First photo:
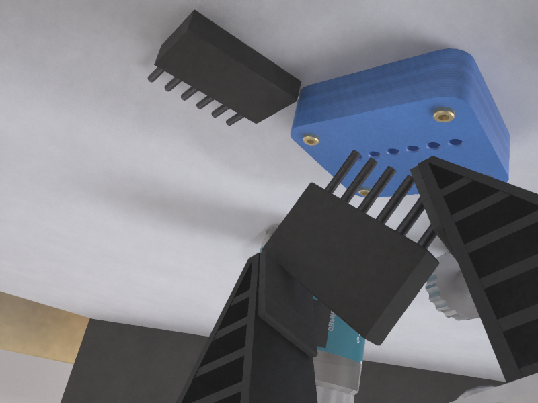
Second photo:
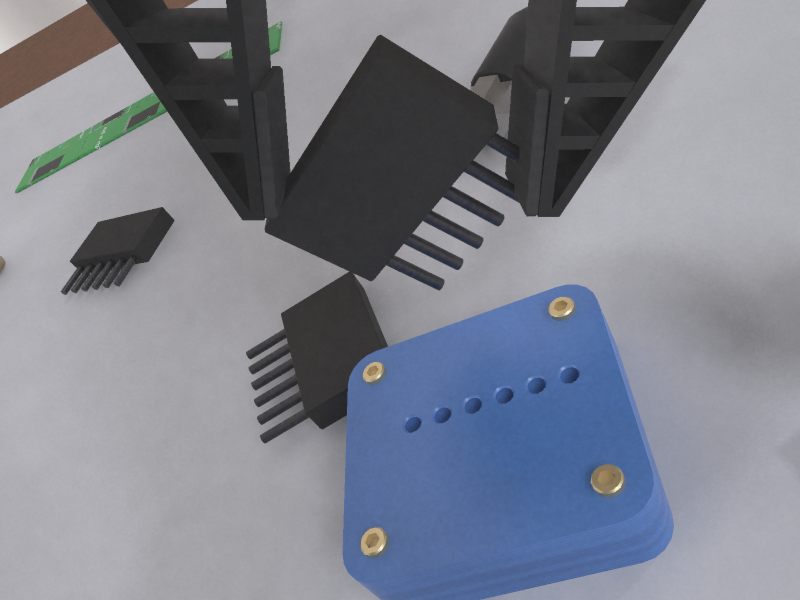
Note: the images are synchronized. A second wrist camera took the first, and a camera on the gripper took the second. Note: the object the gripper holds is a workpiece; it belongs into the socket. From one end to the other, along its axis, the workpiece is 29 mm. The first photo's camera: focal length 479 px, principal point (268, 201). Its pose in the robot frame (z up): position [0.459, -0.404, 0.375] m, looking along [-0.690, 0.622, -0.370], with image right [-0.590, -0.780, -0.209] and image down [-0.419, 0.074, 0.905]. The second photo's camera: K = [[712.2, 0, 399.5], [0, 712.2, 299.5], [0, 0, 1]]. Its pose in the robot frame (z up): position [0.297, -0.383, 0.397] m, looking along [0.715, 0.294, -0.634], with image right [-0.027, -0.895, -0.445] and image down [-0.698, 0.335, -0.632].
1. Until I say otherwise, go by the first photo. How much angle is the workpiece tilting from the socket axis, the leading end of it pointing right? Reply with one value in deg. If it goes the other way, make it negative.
+28

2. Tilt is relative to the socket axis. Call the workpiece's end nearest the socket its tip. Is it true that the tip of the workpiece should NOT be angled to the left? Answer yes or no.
no

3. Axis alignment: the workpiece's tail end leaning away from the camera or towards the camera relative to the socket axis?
Away

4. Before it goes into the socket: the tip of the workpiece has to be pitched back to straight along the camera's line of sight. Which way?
Away from the lens

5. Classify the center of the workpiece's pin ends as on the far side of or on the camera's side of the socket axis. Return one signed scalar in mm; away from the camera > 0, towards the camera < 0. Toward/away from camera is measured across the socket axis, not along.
-19.3

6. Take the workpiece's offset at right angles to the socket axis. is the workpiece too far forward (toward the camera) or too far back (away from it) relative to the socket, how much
too far forward, 19.3 mm
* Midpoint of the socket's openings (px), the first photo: (402, 150)
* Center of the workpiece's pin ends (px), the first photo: (401, 173)
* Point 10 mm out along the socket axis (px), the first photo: (398, 187)
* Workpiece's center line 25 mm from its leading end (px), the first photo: (327, 275)
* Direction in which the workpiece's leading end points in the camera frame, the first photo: [0.59, -0.81, 0.02]
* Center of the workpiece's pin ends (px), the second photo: (489, 231)
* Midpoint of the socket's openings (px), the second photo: (487, 399)
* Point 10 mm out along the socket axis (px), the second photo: (462, 361)
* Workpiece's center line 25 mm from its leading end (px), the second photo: (345, 154)
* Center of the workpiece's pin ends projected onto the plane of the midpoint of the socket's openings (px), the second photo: (525, 300)
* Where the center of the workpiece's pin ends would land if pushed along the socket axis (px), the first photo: (410, 104)

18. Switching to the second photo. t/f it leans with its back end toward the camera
false

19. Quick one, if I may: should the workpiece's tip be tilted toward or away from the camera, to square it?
Away
